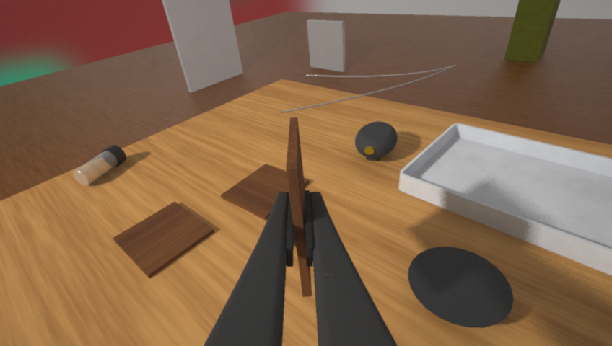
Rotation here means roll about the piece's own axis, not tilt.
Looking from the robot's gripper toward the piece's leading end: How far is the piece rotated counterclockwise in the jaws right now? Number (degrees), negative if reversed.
+5
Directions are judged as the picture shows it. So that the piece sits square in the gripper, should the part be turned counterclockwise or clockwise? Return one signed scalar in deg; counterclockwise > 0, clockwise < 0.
-5
